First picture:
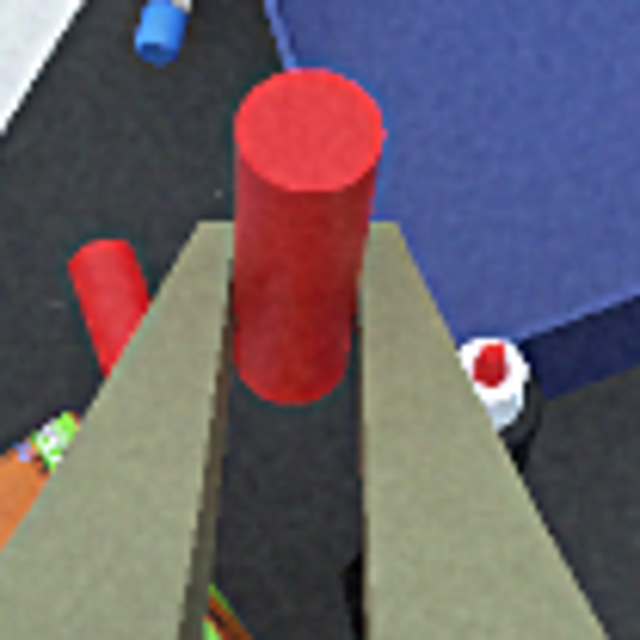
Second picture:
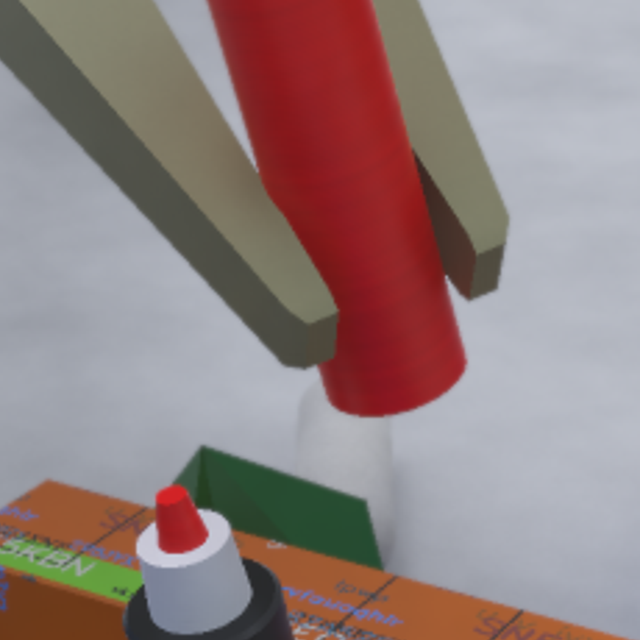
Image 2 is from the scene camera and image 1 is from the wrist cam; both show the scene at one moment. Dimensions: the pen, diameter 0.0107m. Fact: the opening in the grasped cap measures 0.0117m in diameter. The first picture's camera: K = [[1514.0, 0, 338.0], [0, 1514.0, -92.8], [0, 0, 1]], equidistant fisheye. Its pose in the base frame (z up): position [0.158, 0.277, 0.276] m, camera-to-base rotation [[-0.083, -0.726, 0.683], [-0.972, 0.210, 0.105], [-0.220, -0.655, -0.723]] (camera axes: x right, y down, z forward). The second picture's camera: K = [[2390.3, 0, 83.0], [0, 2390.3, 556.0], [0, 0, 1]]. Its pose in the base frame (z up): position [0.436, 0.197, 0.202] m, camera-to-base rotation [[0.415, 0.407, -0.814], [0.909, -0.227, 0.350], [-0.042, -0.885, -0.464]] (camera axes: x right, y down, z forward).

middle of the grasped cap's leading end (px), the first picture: [290, 353]
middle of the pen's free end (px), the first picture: [493, 350]
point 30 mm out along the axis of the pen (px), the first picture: [520, 226]
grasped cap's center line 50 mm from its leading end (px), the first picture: [308, 143]
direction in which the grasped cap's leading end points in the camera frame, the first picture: [-0.06, 0.67, 0.74]
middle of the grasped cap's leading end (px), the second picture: [396, 378]
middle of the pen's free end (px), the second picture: [170, 494]
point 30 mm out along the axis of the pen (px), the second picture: [97, 233]
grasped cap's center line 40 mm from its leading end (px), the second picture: [294, 16]
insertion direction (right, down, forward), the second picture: [0.25, 0.79, 0.56]
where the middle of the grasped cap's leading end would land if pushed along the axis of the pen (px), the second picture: [398, 388]
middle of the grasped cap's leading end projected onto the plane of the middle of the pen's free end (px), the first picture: [291, 358]
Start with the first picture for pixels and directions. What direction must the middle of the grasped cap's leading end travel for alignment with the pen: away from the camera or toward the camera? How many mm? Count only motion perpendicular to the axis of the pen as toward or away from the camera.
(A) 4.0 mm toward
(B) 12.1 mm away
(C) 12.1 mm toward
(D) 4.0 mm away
D
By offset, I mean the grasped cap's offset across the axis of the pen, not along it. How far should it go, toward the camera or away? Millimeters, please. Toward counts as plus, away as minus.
-4.0 mm
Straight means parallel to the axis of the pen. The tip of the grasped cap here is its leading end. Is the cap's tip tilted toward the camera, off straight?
No.
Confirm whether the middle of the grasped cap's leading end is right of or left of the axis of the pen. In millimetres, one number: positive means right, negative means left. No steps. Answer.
-26.0
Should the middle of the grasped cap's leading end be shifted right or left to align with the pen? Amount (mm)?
right, 26.0 mm
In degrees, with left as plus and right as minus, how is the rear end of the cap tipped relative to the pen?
-3°
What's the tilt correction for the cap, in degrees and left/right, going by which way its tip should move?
3° right
